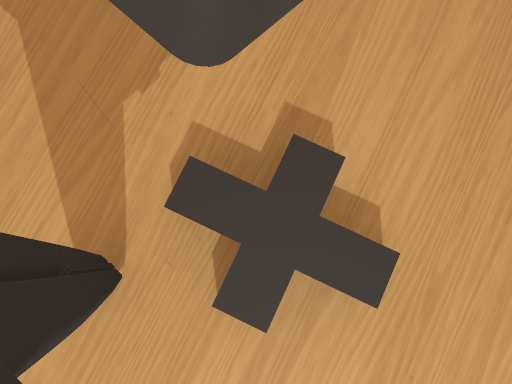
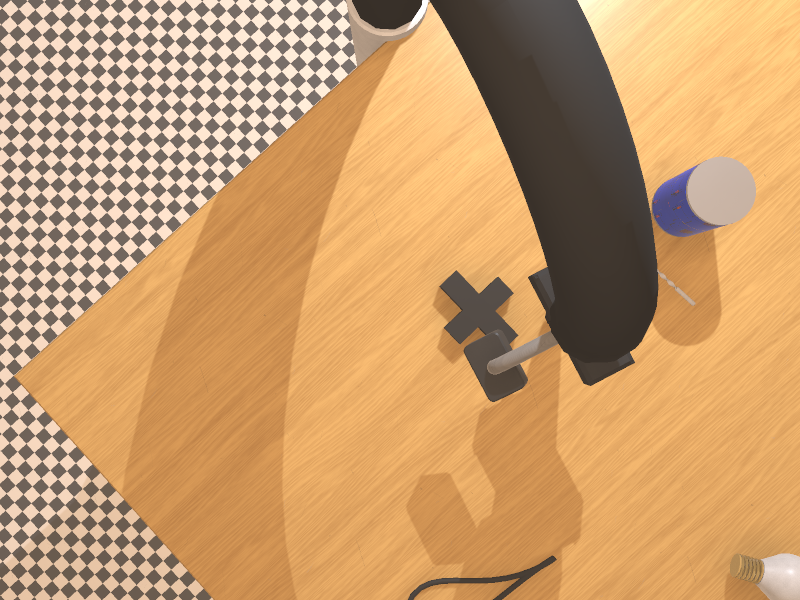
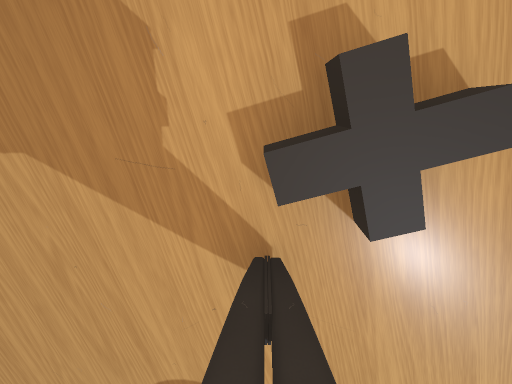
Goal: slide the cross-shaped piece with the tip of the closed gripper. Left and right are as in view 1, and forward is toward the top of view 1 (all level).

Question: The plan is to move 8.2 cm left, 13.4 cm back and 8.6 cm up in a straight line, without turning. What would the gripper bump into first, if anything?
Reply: The can
